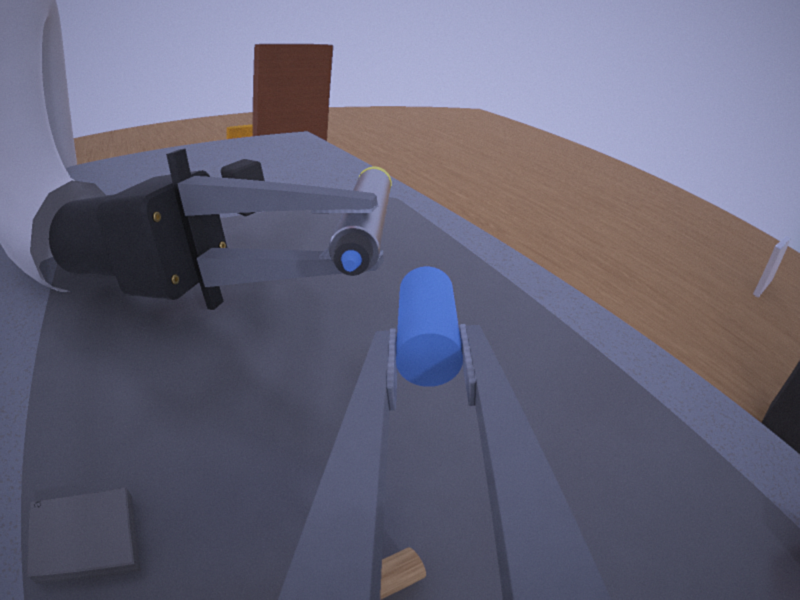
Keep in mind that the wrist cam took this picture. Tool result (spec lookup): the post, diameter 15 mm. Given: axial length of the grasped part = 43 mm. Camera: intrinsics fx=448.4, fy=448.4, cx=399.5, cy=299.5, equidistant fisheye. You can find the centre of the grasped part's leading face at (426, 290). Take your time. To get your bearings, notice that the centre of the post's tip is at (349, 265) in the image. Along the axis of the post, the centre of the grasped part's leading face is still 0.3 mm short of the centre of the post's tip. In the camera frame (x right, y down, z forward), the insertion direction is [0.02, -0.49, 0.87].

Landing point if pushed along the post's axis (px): (426, 289)
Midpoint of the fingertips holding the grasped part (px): (428, 337)
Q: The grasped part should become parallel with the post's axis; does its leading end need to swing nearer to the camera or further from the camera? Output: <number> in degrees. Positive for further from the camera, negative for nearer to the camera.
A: 1
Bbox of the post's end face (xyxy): [343, 260, 355, 271]
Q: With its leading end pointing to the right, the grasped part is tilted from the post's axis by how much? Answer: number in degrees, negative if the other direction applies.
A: 0
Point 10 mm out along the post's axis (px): (346, 278)
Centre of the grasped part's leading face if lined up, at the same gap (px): (349, 266)
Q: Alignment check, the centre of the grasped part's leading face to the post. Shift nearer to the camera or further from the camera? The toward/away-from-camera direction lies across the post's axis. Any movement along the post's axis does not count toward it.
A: Nearer
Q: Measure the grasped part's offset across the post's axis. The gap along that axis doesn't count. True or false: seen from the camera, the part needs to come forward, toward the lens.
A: True
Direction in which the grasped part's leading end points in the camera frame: [0.03, -0.50, 0.87]
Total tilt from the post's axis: 1°
